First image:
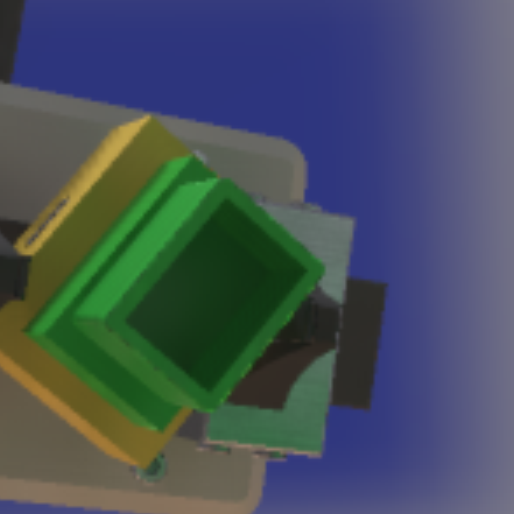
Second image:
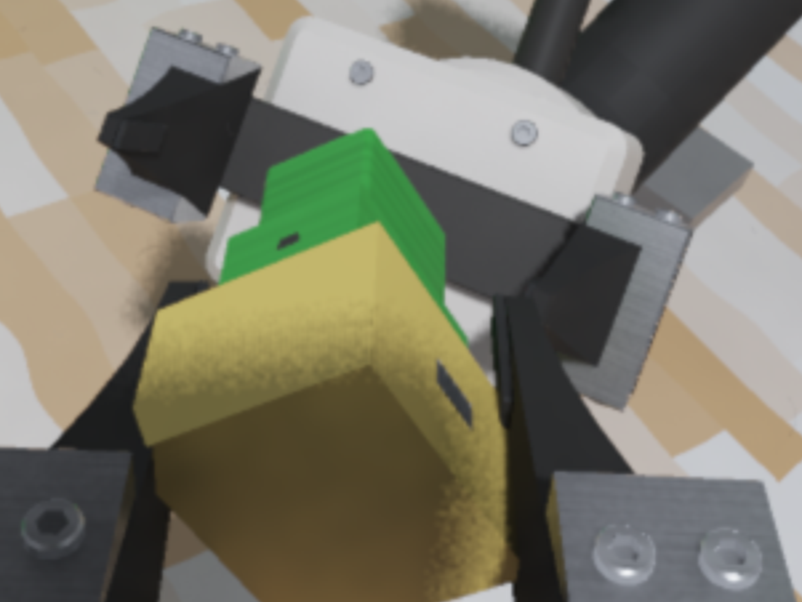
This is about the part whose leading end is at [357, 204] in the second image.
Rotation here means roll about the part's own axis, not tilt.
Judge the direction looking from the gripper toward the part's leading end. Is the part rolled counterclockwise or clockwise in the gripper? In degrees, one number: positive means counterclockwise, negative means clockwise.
32
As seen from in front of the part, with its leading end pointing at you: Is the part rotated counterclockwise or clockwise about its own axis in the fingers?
Clockwise
